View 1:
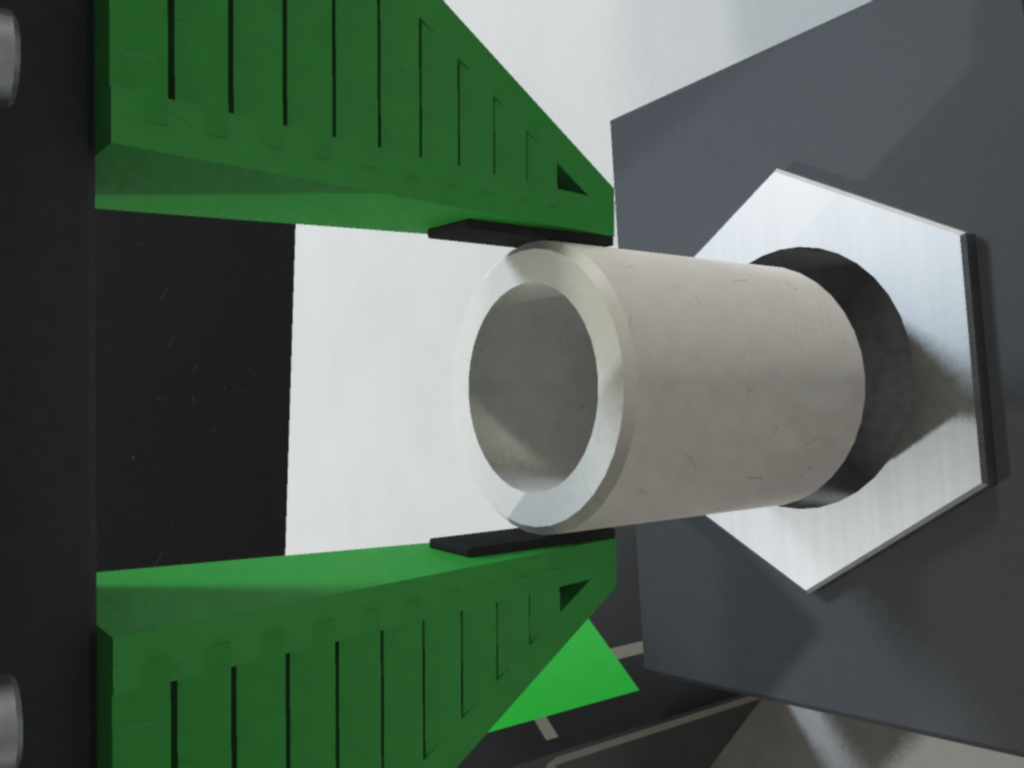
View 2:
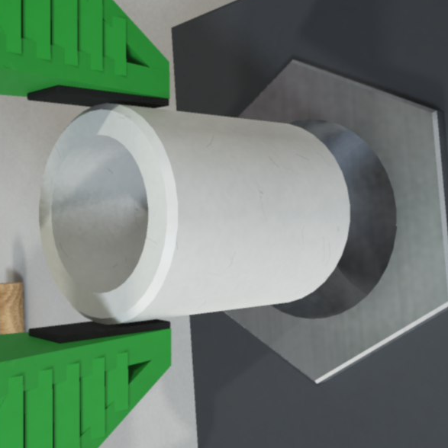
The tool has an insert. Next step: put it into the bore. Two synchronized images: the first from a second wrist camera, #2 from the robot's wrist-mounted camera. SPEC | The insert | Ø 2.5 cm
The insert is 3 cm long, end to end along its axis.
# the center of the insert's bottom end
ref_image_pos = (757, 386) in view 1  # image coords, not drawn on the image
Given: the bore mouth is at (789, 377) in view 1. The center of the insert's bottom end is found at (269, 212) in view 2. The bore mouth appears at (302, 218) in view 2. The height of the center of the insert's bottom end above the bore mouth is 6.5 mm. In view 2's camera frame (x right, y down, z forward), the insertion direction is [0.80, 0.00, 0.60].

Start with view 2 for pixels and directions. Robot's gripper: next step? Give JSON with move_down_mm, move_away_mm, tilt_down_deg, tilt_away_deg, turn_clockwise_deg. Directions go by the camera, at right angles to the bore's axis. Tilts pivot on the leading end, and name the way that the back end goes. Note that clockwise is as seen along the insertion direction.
{"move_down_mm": 0.9, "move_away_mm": -0.7, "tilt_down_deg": 0, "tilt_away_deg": 0, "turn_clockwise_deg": 0}
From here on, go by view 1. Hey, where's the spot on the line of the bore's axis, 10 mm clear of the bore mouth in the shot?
(729, 377)
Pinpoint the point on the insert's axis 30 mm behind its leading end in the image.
(531, 387)
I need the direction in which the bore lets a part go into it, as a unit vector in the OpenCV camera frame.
[0.80, 0.00, 0.60]
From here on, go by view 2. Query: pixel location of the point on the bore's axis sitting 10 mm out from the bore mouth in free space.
(257, 219)
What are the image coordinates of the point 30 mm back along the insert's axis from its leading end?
(98, 213)
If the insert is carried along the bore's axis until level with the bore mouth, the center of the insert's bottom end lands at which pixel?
(298, 212)
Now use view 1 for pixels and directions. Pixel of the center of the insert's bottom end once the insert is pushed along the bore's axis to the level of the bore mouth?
(795, 386)
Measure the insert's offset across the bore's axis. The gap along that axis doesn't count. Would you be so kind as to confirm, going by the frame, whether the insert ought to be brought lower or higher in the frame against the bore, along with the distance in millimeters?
Higher, 1 mm
